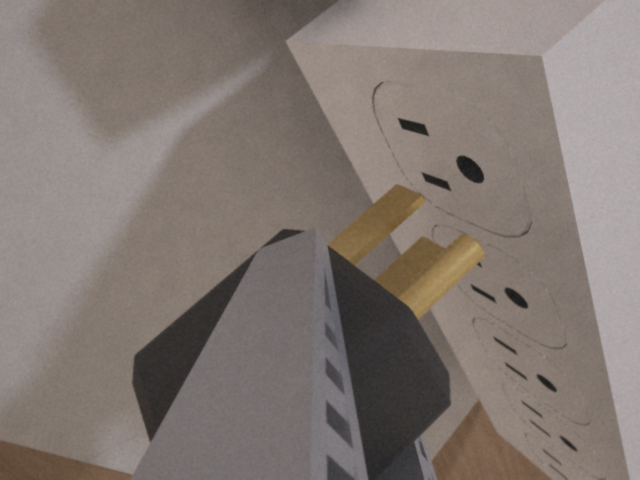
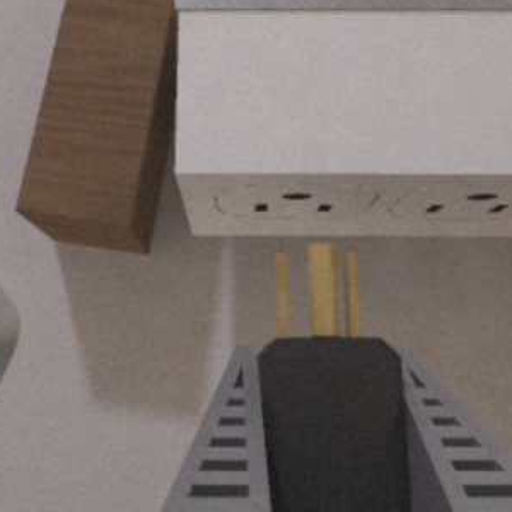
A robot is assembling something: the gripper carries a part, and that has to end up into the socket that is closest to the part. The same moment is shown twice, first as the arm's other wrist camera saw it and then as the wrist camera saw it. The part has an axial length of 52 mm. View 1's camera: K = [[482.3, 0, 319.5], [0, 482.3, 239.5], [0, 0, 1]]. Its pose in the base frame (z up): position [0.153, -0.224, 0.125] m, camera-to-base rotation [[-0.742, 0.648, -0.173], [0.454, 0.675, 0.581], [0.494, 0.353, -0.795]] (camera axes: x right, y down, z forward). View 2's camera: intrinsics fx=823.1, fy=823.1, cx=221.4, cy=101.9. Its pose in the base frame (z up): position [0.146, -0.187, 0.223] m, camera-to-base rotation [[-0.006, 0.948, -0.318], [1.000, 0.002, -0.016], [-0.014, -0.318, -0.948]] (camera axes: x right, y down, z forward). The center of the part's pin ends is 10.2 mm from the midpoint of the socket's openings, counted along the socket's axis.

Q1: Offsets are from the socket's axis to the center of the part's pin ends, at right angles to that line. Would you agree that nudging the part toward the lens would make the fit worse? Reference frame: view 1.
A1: Yes
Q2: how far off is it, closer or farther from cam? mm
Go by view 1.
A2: closer, 4.6 mm
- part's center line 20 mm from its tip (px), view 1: (353,315)
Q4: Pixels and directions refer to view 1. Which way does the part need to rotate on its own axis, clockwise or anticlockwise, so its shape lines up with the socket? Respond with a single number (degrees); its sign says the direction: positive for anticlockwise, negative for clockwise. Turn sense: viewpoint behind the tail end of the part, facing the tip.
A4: +1
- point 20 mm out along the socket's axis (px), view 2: (297,308)
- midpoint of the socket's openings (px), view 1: (444,161)
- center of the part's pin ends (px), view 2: (317,248)
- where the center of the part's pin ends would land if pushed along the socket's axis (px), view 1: (490,189)
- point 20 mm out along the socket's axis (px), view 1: (360,236)
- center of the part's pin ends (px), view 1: (446,230)
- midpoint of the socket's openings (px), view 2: (294,202)
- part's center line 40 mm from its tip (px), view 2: (326,491)
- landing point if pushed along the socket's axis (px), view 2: (315,192)
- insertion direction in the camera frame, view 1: [0.74, -0.65, 0.17]
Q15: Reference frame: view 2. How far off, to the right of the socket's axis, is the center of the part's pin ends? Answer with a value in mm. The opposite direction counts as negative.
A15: +4.0
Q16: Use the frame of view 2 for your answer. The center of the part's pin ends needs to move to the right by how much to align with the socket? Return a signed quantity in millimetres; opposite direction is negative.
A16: -4.0
